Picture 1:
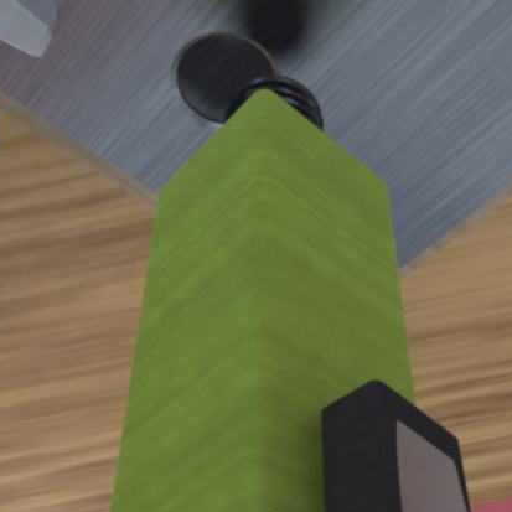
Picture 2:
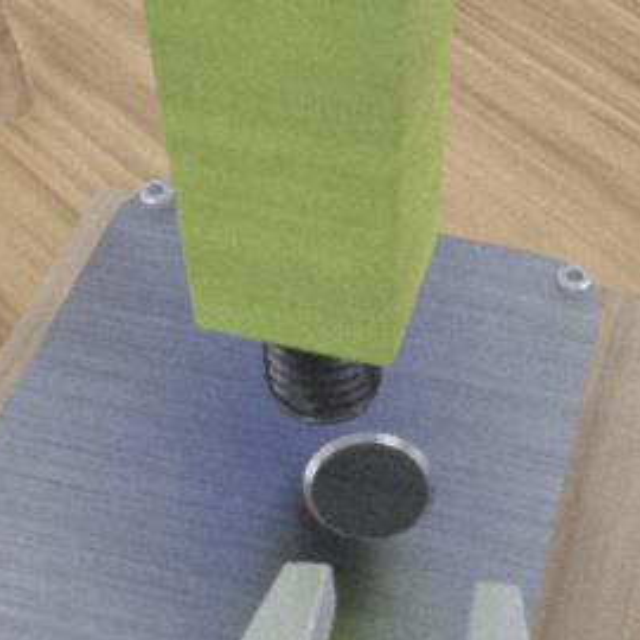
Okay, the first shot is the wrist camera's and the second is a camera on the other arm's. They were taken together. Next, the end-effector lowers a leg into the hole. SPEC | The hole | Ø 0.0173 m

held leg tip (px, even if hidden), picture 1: [274, 117]
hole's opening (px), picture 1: [226, 84]
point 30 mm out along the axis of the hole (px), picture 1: [217, 188]
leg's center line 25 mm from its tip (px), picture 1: [273, 214]
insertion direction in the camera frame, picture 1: [-0.07, -0.74, 0.67]
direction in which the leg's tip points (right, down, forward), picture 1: [-0.07, -0.74, 0.67]
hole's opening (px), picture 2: [369, 484]
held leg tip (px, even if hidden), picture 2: [324, 383]
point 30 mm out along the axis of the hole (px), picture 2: [371, 340]
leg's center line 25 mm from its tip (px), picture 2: [318, 242]
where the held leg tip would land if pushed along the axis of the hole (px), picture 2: [326, 450]
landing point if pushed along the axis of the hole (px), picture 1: [274, 70]

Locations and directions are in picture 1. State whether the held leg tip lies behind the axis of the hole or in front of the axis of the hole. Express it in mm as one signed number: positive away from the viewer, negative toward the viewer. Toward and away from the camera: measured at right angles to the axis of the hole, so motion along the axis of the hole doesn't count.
-3.6

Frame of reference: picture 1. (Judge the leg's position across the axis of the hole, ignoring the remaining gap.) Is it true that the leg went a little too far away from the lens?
No

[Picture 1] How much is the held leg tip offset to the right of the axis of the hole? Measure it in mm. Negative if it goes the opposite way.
8.2
